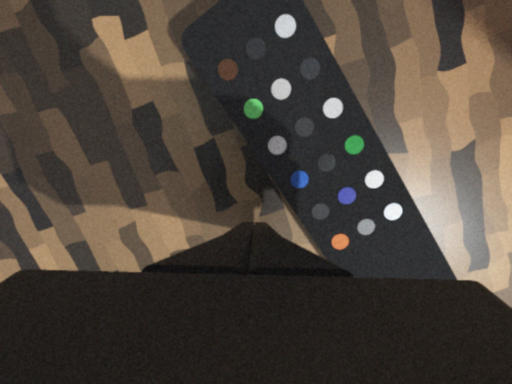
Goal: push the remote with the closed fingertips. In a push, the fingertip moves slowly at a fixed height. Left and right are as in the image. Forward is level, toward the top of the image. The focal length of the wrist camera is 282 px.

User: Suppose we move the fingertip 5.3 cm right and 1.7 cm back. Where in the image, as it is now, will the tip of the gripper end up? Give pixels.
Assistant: (371, 268)

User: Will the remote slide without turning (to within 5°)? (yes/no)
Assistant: no

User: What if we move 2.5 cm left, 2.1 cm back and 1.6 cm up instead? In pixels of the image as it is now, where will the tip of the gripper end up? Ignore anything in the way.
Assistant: (192, 295)
